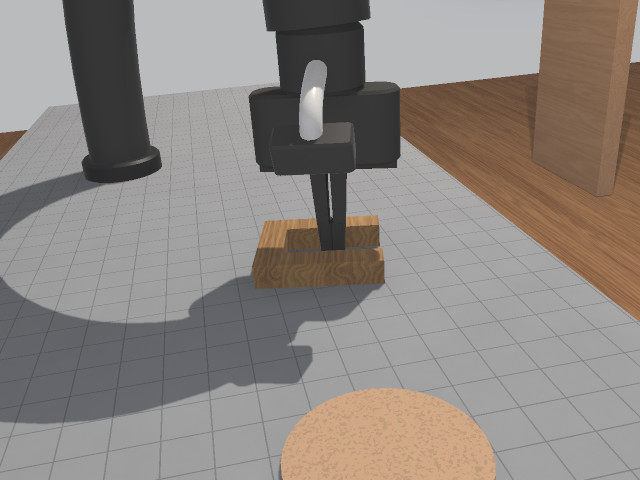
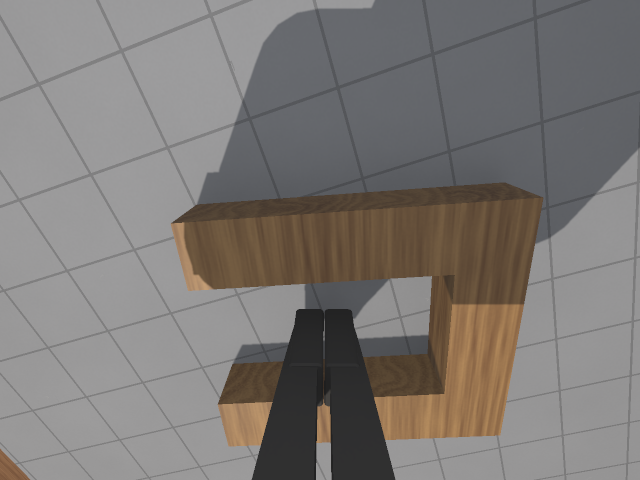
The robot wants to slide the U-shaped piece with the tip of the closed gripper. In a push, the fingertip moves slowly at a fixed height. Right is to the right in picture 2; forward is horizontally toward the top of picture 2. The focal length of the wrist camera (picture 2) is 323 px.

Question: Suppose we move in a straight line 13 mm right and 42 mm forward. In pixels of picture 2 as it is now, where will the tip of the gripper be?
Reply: (369, 206)

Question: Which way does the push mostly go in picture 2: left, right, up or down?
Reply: up

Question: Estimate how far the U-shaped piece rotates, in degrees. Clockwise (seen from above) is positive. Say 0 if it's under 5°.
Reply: 12
